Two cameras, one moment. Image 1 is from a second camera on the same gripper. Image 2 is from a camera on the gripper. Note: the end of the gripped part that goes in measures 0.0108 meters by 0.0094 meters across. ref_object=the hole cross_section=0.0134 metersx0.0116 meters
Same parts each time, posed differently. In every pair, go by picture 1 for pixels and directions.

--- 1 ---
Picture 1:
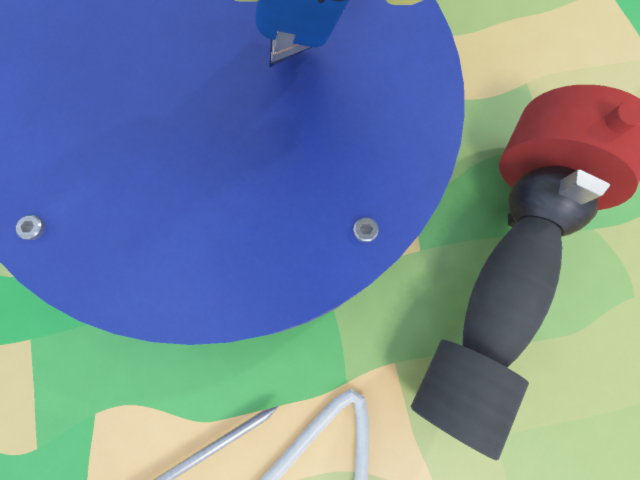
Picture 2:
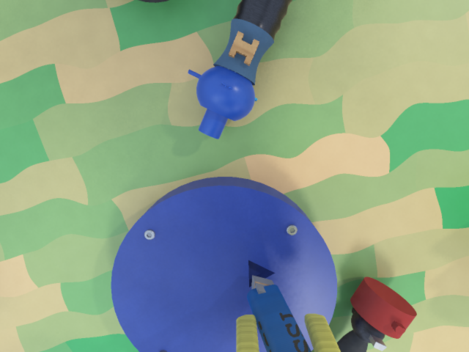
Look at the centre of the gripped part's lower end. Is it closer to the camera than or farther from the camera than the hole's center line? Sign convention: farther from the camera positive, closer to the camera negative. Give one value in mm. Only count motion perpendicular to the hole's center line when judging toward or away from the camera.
-2.5

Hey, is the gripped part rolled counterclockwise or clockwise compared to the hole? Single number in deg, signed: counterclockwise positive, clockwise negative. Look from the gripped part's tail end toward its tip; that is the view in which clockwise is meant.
-1

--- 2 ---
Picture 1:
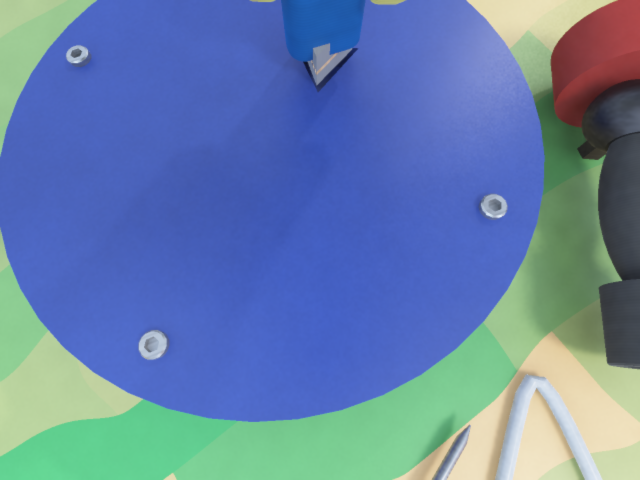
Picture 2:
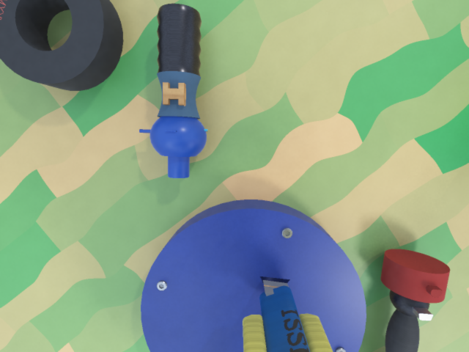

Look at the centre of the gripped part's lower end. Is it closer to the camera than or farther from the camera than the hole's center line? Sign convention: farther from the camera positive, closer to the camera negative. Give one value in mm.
-0.2

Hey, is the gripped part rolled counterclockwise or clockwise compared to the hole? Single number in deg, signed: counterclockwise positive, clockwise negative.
-3

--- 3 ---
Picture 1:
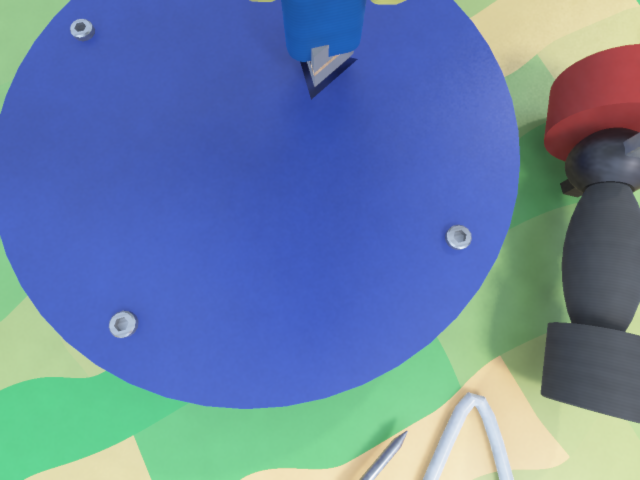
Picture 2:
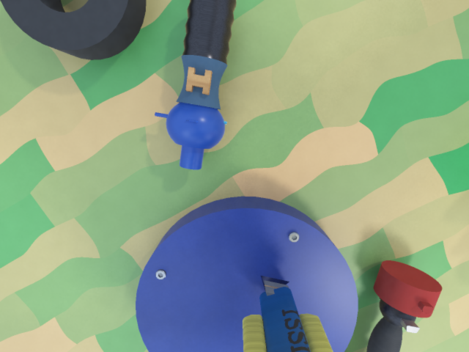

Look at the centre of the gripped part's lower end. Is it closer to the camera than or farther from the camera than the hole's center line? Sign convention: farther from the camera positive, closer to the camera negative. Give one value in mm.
-0.1

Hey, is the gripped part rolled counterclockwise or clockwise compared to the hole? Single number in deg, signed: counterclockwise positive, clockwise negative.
0
